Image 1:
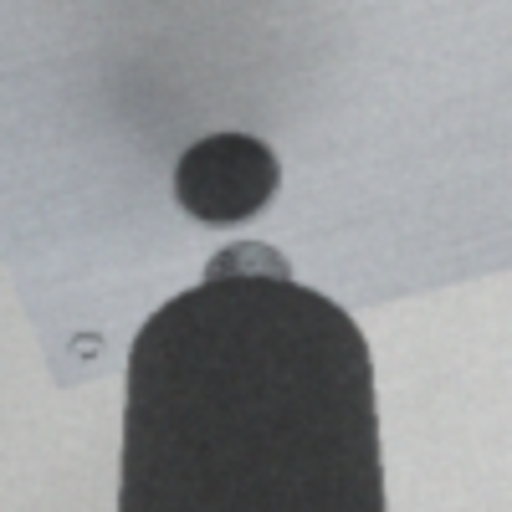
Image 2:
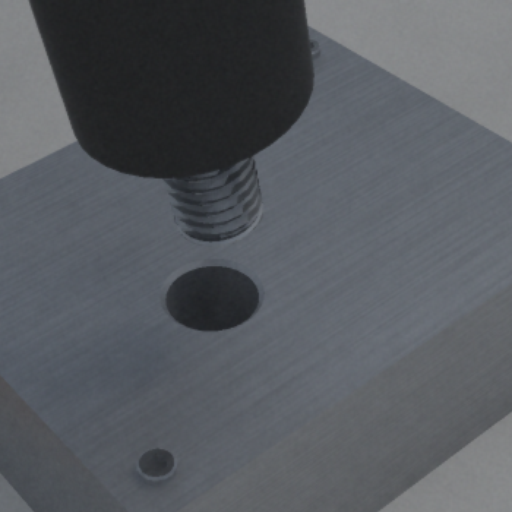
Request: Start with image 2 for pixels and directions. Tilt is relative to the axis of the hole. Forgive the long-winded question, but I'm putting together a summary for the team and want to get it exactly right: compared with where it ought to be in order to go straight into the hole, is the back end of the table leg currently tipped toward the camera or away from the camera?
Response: Toward

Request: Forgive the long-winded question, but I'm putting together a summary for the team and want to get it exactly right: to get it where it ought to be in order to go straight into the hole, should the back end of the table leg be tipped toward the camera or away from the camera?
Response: Away

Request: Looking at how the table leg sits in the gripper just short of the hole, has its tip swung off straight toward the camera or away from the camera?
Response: Its tip has swung 4.1° away from the camera.

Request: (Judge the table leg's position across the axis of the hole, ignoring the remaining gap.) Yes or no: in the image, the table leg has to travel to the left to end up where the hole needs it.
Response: Yes

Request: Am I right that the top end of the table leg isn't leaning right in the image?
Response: Yes

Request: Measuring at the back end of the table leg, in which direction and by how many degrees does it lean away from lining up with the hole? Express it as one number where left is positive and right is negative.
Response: +8.1°

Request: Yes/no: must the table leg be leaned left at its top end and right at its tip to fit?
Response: no

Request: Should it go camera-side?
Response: No.
